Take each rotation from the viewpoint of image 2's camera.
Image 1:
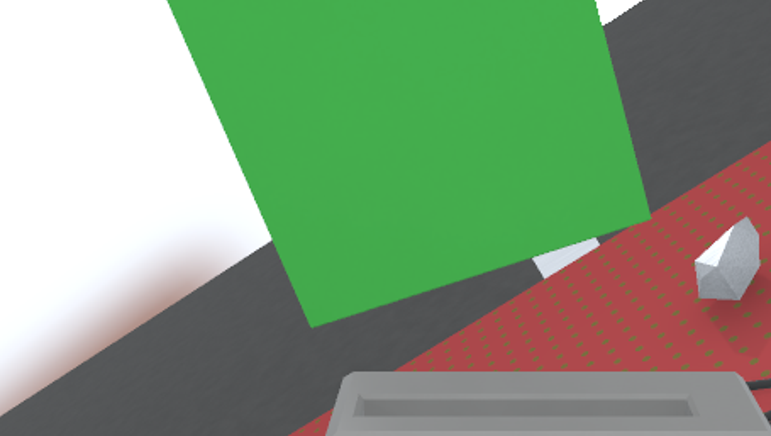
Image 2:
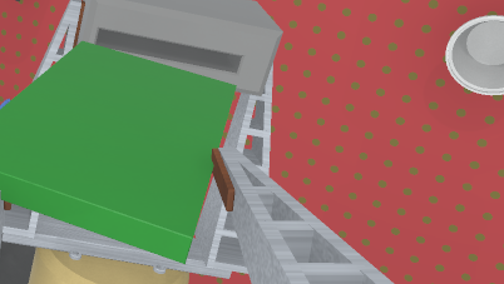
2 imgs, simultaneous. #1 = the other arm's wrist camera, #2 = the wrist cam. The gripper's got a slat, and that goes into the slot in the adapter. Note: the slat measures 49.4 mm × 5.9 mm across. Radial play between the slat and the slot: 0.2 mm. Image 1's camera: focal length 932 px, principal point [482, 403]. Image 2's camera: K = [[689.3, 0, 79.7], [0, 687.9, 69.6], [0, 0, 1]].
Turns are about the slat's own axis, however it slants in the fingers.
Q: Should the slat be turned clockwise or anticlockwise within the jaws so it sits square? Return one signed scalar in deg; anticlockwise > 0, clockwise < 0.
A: 11.1
